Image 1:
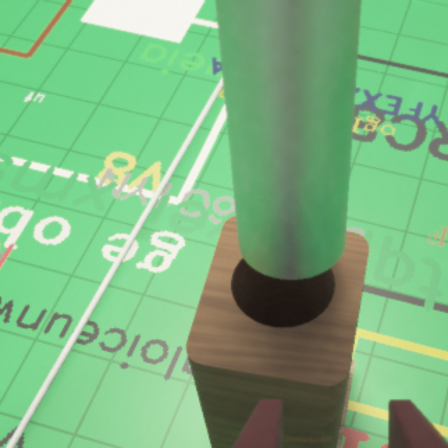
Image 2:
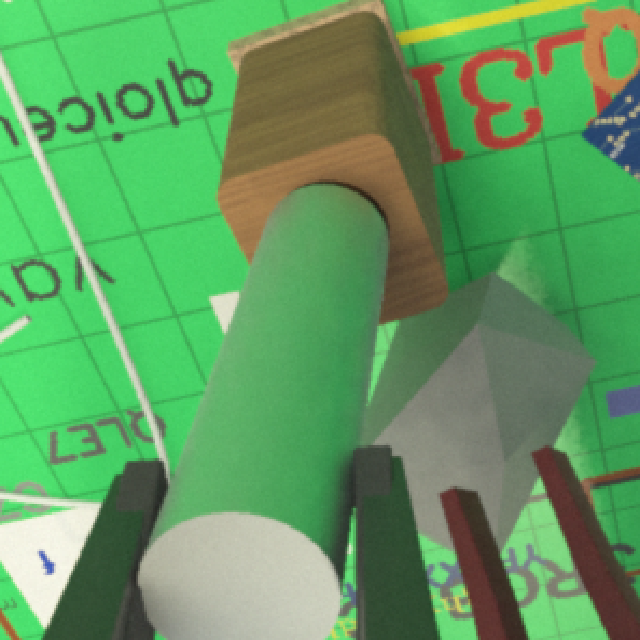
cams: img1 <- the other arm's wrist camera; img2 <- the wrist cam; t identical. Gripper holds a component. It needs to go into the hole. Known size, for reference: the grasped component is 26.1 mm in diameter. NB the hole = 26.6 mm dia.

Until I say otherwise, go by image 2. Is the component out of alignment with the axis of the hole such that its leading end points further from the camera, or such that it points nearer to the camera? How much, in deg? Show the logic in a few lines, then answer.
Leading end at (326, 243)
50 mm back along its center line: (297, 360)
If it were straight, that would be at (323, 387)
The difference has a component of 25.3 px nearer to the camera
At about 4.6 px/mm, that's 25.3 / 4.6 = 5.5 mm
Its rear end leans asin(5.5 / 50) = 6° that way, so its leading end points further from the camera
Answer: further, 6 degrees
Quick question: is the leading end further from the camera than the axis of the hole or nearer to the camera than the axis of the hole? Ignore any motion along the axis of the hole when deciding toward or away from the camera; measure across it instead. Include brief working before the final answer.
Image 2: leading end at (326, 243), hole at (329, 234)
Image 1: leading end at (292, 240), hole at (283, 283)
Let g be the gap along the axis, d the offset away from image 2's camera, and s the offset to the right in image 2
s ≈ -0.6 mm
In image 2 it looks 1.8 mm out along the axis: 0.5 g + 0.87 d = 1.8
In image 1 it looks 10.4 mm out along the axis: 0.56 g - 0.68 d - 0.47 s = 10.4
Solving: g = 12.1 mm, d = -4.9 mm
Answer: nearer
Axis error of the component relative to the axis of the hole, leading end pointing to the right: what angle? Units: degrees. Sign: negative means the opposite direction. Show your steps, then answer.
Leading end at (326, 243)
50 mm back along its center line: (297, 360)
If it were straight, that would be at (323, 387)
The difference has a component of 26.0 px to the left
At about 5.77 px/mm, that's 26.0 / 5.77 = 4.5 mm
Its rear end leans asin(4.5 / 50) = 5° that way, so its leading end points to the right
Answer: 5
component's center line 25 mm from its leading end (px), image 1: (290, 156)
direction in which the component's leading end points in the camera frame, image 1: [-0.01, 0.62, 0.79]
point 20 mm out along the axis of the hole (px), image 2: (329, 283)
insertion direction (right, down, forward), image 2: [-0.10, -0.60, 0.80]
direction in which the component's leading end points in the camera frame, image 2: [-0.02, -0.50, 0.86]
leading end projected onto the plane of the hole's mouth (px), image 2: (327, 214)
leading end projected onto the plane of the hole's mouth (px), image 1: (291, 268)
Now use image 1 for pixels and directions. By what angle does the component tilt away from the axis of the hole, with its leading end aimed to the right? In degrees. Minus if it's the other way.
1
